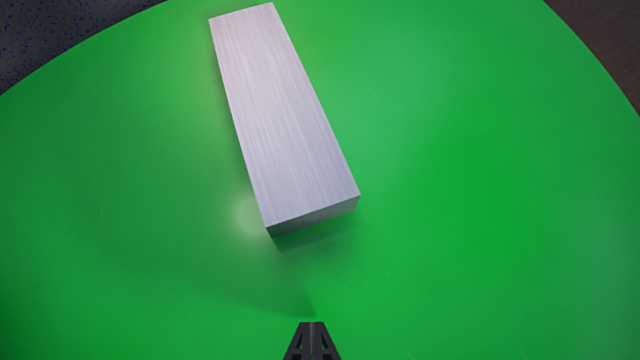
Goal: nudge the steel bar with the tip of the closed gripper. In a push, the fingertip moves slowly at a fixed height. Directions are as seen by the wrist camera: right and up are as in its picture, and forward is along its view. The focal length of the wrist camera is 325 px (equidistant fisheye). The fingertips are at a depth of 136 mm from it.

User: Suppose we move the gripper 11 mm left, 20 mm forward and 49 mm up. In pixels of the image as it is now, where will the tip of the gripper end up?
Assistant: [289, 211]

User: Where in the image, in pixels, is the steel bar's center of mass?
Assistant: [269, 98]

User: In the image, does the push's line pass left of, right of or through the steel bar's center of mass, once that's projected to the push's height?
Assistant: Through it

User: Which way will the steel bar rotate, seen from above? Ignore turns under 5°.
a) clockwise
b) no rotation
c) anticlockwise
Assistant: b
